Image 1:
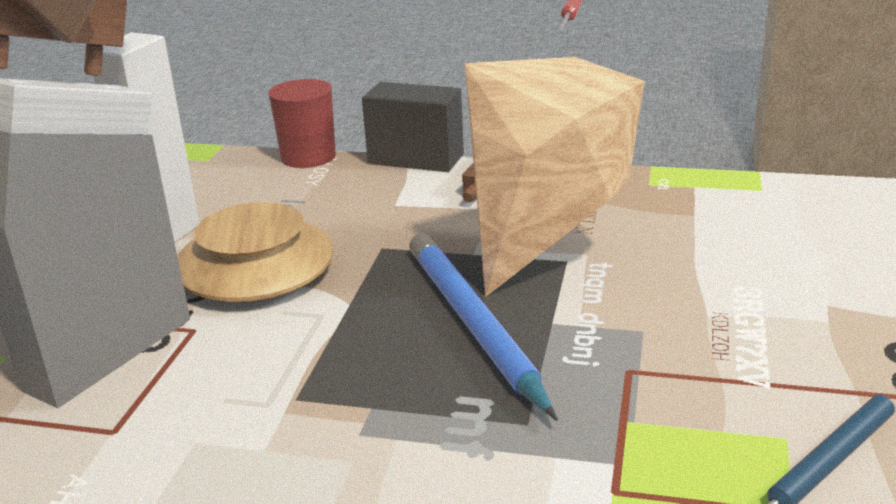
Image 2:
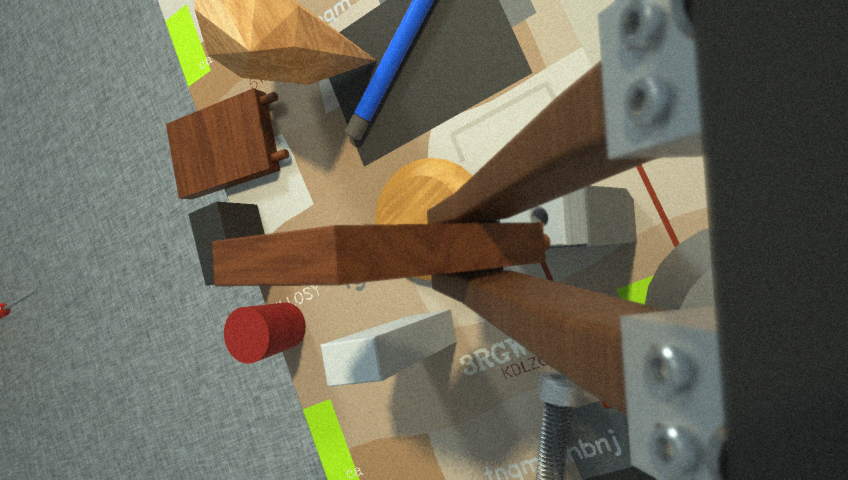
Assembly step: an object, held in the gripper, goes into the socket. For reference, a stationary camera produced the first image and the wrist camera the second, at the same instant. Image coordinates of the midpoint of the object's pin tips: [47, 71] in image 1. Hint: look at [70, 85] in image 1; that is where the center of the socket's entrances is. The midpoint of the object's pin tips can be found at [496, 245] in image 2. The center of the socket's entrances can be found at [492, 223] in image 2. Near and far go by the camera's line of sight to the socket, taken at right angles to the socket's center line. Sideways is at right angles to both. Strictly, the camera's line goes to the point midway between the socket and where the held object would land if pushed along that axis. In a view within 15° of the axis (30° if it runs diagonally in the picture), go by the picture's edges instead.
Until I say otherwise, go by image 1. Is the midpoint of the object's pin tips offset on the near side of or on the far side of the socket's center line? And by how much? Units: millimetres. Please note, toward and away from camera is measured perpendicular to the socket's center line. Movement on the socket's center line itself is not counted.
far side, 4 mm
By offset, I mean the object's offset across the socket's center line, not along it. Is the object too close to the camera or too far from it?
Too far
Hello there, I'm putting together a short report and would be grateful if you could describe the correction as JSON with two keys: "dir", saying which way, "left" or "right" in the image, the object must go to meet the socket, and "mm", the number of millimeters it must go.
{"dir": "right", "mm": 6}
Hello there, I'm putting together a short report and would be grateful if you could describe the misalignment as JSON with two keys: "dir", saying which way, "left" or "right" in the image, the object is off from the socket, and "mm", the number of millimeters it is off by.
{"dir": "left", "mm": 6}
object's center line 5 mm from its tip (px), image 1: [48, 54]
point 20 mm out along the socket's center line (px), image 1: [75, 15]
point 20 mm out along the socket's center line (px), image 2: [448, 224]
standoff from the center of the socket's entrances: 3 mm
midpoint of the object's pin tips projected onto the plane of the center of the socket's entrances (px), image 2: [501, 245]
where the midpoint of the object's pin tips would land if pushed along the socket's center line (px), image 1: [46, 81]
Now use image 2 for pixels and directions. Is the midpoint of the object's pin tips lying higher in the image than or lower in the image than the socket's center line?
lower
